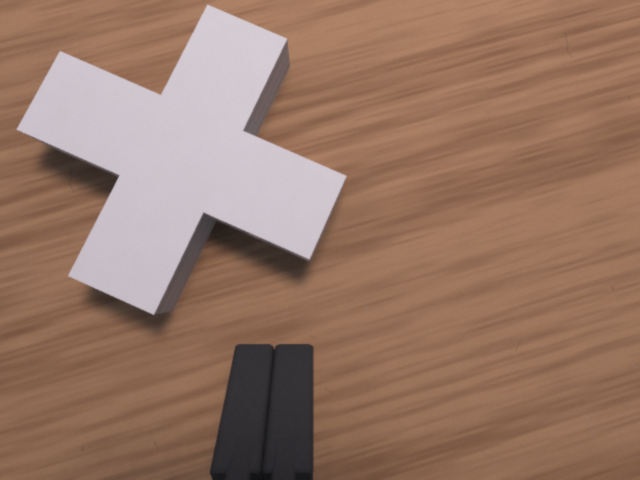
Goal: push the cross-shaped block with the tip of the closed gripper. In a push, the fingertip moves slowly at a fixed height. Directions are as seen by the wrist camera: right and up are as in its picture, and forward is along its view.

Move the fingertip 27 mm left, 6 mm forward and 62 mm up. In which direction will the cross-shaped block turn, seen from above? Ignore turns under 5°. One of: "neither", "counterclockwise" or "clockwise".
neither
